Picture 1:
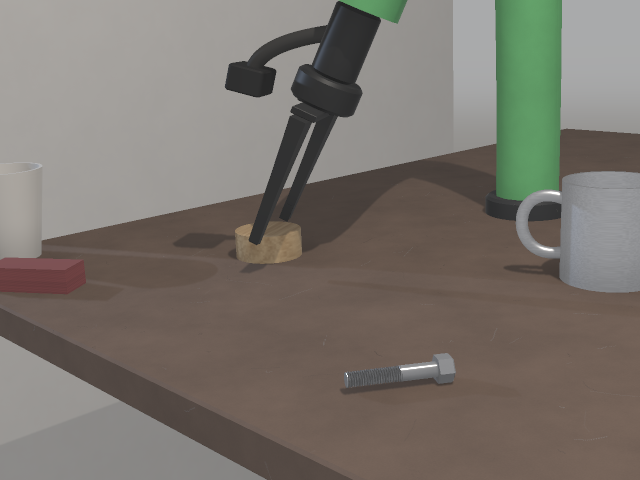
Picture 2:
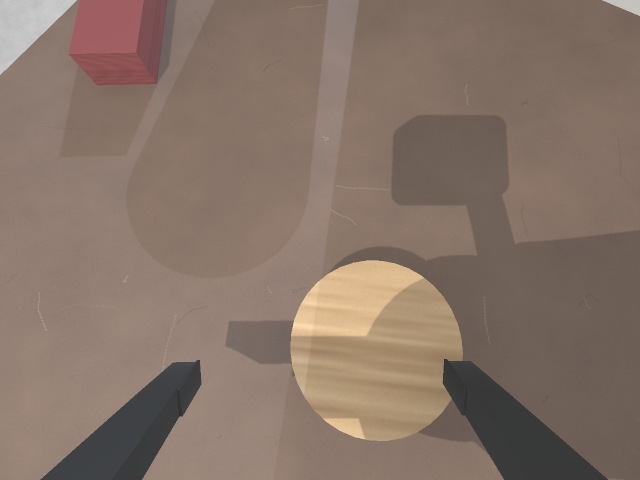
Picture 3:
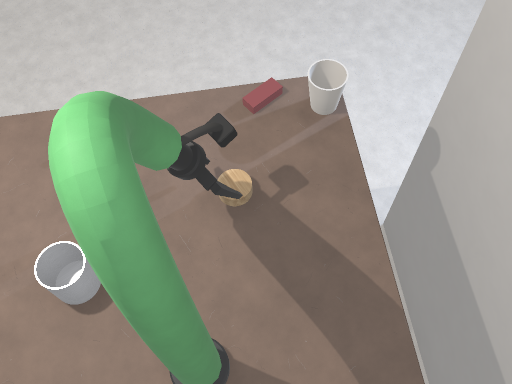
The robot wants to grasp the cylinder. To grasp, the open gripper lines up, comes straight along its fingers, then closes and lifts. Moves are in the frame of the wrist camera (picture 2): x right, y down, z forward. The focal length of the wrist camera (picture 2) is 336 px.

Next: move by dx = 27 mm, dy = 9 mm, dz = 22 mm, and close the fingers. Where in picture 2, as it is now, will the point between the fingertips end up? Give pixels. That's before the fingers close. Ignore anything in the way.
[386, 373]

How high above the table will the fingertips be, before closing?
6 mm

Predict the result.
It's held firmly, and lifts cleanly.
